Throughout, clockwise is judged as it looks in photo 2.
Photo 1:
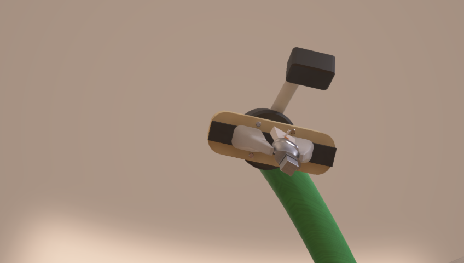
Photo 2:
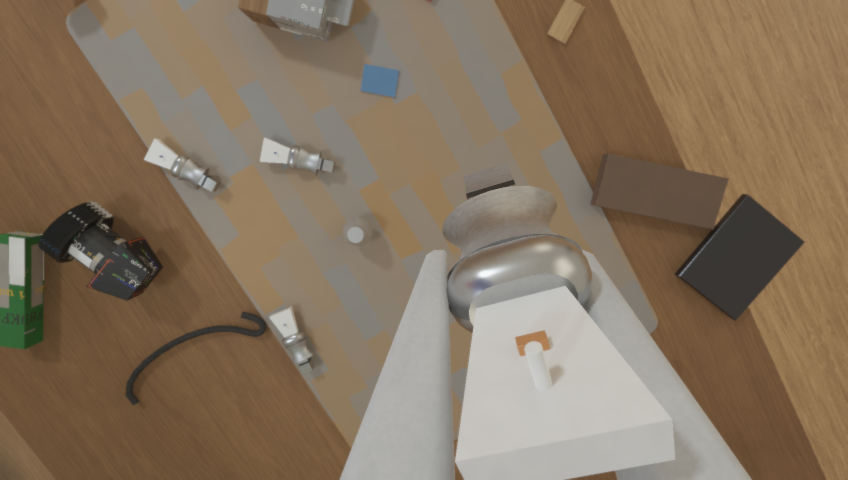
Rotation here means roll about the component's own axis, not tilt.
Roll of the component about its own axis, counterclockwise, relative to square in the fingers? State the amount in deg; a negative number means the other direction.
19

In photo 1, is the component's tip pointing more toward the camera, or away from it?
toward

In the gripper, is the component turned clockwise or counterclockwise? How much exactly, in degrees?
counterclockwise, 19°

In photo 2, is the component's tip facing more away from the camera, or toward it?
away
